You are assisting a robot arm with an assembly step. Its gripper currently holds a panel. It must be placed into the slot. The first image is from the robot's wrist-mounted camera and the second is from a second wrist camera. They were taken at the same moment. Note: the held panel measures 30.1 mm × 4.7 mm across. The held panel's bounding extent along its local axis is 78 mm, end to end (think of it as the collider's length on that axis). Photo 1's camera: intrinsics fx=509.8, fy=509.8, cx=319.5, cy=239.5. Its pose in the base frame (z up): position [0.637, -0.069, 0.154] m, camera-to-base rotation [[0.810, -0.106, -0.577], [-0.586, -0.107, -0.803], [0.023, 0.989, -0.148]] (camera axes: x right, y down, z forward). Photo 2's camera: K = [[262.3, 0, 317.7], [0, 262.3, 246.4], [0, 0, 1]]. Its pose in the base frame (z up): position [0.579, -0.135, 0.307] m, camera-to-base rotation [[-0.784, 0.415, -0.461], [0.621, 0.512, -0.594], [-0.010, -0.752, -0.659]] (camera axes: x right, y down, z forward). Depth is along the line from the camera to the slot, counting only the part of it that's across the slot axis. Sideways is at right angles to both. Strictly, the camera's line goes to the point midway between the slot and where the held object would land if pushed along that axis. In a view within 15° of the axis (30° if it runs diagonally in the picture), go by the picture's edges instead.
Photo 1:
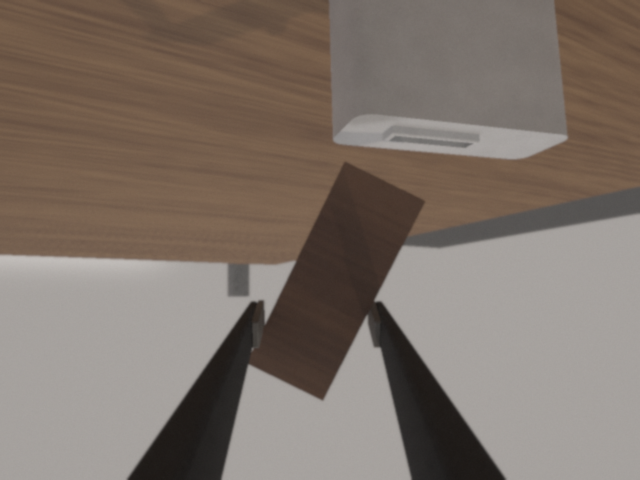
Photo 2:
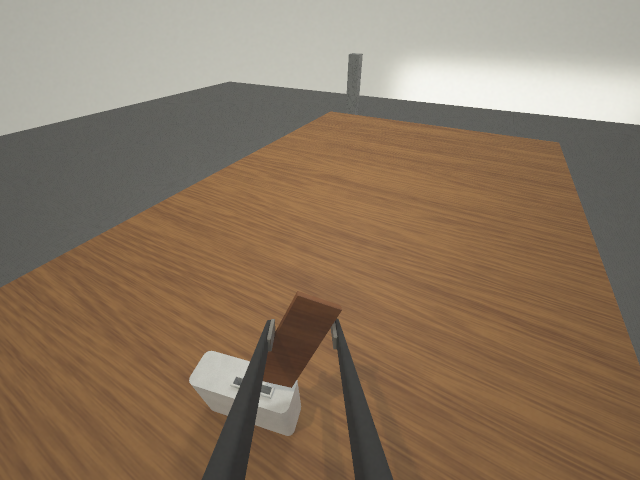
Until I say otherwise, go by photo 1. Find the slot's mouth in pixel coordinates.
(431, 142)
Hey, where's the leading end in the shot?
(384, 181)
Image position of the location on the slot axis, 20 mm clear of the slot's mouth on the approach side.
(434, 198)
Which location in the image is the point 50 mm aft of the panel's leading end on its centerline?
(319, 310)
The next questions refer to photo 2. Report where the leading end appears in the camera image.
(272, 380)
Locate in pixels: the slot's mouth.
(252, 385)
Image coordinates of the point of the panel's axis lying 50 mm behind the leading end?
(301, 332)
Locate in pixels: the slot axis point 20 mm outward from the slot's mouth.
(247, 374)
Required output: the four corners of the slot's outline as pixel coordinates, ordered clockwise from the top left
(236, 376), (272, 387), (269, 394), (232, 383)
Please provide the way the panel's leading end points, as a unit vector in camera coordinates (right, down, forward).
[-0.44, 0.82, 0.37]
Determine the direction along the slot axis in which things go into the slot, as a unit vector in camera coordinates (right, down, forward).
[0.01, 0.75, 0.66]
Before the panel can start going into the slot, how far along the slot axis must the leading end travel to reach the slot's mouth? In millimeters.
14.4 mm
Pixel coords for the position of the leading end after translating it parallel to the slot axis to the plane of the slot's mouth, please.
(274, 388)
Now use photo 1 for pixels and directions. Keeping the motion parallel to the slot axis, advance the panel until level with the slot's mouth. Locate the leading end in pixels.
(382, 140)
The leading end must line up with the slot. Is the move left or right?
Right
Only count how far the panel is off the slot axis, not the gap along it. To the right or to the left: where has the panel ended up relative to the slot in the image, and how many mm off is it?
To the left, 16.5 mm
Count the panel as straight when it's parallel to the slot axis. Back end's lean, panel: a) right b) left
b
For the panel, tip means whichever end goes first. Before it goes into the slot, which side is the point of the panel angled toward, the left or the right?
It's angled toward the right.
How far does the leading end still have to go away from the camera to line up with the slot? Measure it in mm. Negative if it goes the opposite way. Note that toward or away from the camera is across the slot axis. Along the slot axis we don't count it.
6.2
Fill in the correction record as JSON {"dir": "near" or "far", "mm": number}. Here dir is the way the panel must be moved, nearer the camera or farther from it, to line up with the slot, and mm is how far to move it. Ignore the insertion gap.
{"dir": "far", "mm": 6.2}
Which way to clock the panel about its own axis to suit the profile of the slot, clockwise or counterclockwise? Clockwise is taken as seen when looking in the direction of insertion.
Clockwise
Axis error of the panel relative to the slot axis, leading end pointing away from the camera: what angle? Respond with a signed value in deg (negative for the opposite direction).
-10
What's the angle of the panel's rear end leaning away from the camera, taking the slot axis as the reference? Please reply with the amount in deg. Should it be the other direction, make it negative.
10
